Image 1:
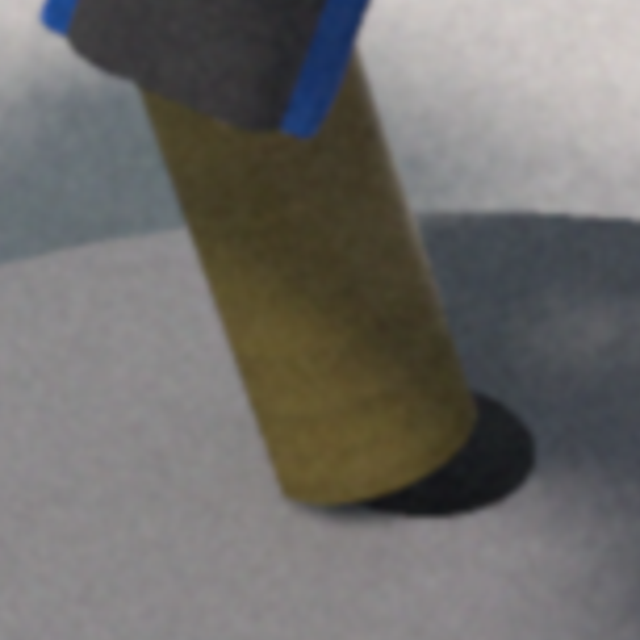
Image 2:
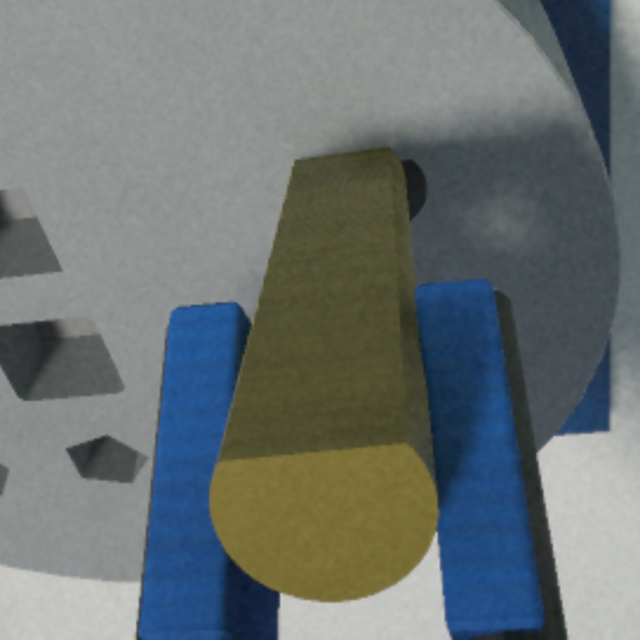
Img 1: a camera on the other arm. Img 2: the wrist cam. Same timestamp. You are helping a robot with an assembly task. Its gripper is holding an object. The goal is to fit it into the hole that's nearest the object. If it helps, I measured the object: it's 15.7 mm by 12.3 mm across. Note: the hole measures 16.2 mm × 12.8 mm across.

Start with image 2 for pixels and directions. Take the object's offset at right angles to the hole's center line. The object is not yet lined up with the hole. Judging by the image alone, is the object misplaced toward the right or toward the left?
Toward the left
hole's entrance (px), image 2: (368, 191)
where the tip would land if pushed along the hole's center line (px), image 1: (366, 460)
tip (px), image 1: (367, 439)
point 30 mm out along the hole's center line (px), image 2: (376, 367)
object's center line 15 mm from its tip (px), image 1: (305, 256)
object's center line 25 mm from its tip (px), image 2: (341, 265)

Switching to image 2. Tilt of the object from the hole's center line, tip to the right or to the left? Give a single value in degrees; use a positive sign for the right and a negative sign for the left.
1.5
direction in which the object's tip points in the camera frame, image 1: [0.31, 0.80, 0.52]

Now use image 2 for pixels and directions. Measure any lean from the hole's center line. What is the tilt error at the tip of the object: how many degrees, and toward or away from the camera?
19.6° away from the camera

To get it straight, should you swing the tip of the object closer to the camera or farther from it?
closer
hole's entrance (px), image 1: (421, 448)

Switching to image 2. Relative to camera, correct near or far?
Far

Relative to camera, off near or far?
Near
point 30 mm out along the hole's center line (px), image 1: (442, 83)
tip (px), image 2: (347, 184)
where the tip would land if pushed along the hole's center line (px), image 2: (347, 175)

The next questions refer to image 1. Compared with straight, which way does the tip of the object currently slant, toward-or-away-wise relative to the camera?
Toward the camera
